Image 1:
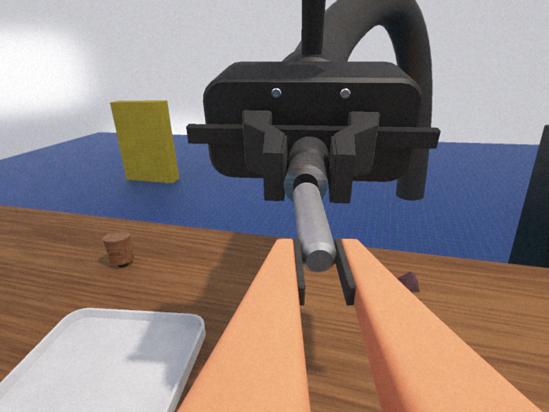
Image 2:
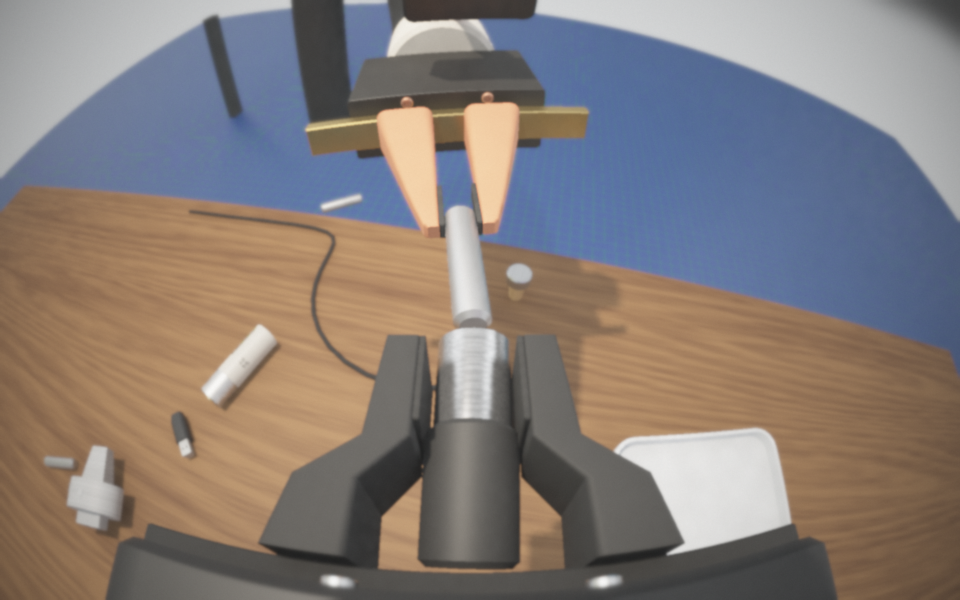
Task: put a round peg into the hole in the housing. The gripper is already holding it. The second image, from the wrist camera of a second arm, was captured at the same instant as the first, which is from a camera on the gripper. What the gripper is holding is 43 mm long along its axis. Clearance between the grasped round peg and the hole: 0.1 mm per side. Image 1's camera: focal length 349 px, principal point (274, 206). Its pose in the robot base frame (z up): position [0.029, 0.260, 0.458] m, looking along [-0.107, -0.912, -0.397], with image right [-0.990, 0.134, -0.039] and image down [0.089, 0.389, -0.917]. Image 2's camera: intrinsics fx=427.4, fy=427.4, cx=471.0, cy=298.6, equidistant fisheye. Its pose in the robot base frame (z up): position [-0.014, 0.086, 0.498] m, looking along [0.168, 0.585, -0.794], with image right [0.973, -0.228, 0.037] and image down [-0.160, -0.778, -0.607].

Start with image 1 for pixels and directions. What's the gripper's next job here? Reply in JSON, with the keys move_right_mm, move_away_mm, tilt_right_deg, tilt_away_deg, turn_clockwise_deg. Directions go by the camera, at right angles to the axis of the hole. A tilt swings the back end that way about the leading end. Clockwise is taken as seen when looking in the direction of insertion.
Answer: {"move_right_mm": -0.5, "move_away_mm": -0.7, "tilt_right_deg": -7, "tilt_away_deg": -4, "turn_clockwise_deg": 0}
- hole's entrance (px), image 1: (305, 185)
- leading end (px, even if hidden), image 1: (306, 193)
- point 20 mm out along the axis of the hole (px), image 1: (303, 204)
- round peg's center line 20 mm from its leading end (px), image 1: (311, 218)
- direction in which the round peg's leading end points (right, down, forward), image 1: [0.00, -0.44, 0.90]
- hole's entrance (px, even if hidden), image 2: (474, 346)
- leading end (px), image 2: (473, 325)
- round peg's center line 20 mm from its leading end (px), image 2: (466, 267)
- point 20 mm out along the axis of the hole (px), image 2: (476, 280)
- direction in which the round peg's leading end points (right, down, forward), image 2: [0.10, 0.76, -0.64]
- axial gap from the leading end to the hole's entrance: 6 mm
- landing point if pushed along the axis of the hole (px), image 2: (472, 348)
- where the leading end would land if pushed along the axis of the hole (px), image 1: (306, 187)
